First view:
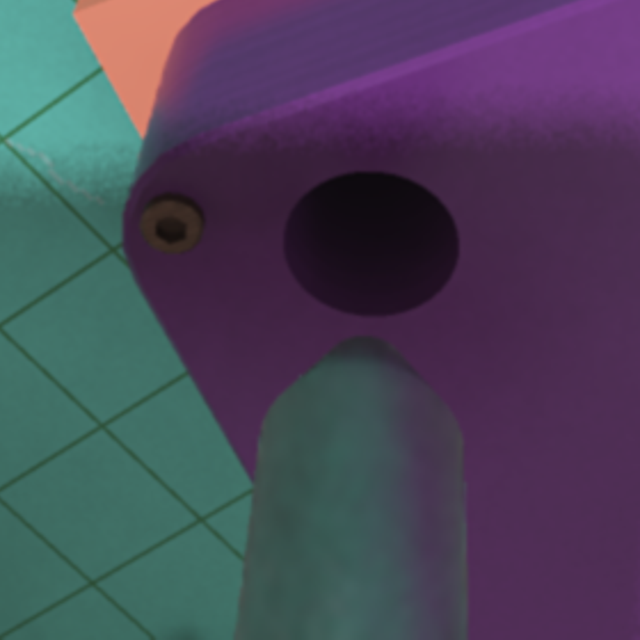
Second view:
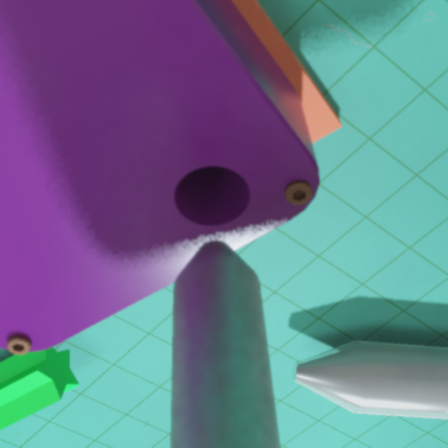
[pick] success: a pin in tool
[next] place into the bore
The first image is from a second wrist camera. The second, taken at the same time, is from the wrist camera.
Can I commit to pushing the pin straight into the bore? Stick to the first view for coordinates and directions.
Yes. It's lined up and straight, so guide it straight in.
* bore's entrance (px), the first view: [370, 245]
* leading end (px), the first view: [365, 367]
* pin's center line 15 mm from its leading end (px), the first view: [356, 538]
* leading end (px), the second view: [215, 252]
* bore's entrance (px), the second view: [212, 196]
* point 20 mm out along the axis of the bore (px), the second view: [216, 284]
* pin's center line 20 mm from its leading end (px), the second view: [220, 361]
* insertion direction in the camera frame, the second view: [-0.05, -0.55, 0.83]
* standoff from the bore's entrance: 13 mm
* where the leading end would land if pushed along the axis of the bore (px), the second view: [212, 196]
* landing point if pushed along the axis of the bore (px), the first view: [371, 245]

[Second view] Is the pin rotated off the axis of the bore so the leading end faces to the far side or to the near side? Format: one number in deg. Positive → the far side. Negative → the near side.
0
